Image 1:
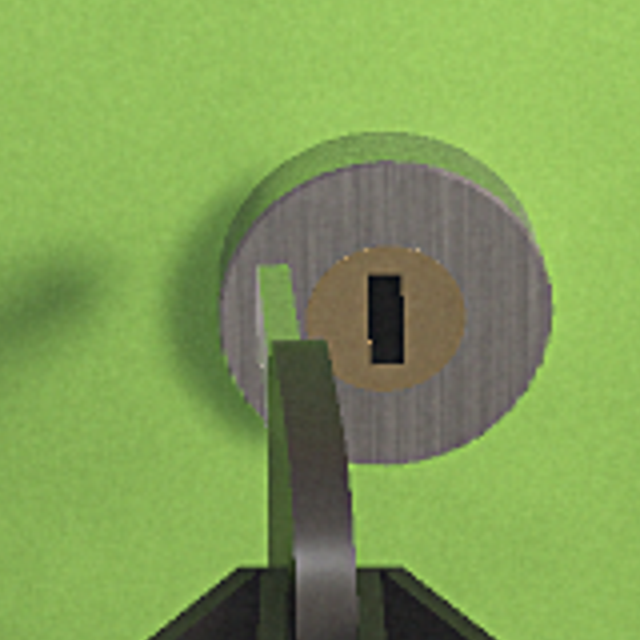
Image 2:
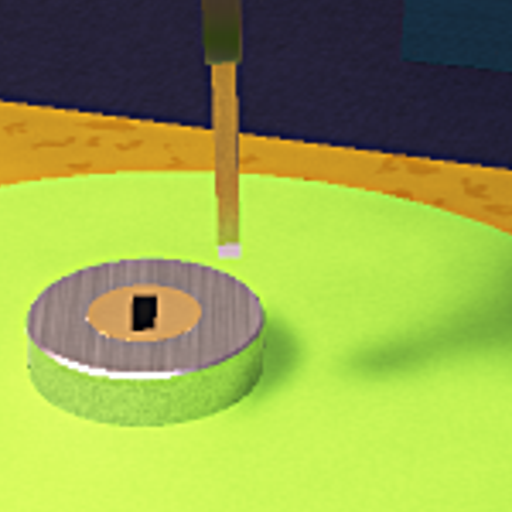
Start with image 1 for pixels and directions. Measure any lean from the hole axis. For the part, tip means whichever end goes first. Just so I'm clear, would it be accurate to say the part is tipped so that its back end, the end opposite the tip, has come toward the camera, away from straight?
No
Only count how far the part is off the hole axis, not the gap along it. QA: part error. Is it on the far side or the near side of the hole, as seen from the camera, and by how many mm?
Near side, 10 mm
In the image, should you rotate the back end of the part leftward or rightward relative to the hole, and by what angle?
Leftward, 2°
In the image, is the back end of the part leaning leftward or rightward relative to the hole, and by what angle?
Rightward, 2°
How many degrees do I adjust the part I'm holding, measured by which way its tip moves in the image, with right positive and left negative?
2°
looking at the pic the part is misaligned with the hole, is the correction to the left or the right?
to the right
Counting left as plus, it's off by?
10 mm
